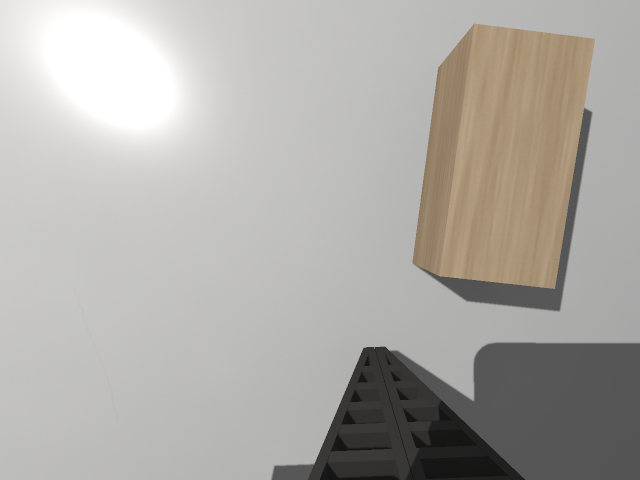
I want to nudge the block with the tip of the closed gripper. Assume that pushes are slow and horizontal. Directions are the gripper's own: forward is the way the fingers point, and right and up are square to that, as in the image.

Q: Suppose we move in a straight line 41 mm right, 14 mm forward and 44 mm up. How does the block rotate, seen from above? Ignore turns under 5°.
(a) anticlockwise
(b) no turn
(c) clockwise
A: a

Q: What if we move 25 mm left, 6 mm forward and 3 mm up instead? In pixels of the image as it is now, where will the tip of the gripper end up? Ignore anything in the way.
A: (293, 347)

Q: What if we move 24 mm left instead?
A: (294, 366)
